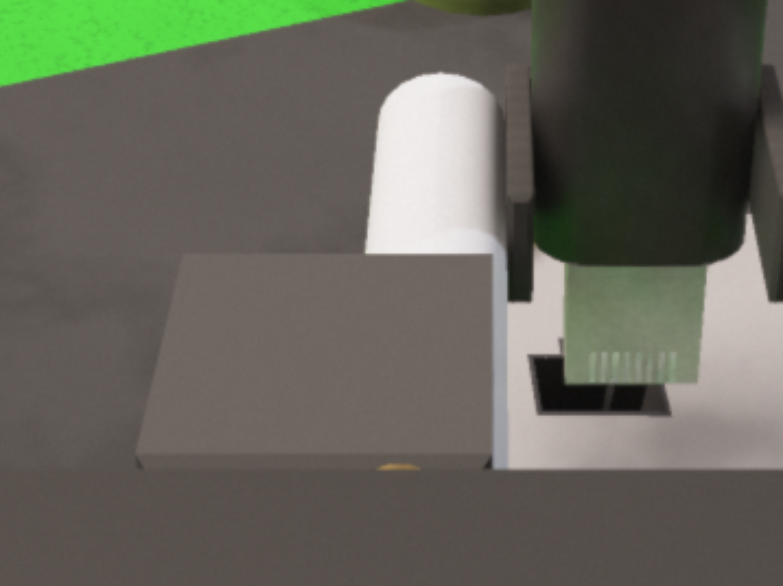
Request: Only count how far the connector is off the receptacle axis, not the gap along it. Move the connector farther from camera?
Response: Yes

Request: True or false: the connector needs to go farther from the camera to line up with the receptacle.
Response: True

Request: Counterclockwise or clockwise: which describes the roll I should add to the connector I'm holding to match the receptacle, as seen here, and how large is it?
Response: Counterclockwise, 6°.

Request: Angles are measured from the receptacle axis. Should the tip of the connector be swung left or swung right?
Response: It should be swung left.

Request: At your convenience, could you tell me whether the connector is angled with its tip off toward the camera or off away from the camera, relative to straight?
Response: Toward

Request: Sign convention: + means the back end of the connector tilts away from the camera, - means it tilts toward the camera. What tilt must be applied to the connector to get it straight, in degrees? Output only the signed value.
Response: -2

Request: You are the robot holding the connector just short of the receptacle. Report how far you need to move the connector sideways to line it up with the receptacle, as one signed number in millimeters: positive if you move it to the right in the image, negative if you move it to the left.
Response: -2.3 mm

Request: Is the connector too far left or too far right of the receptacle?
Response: right

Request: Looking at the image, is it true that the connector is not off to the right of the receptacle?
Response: No
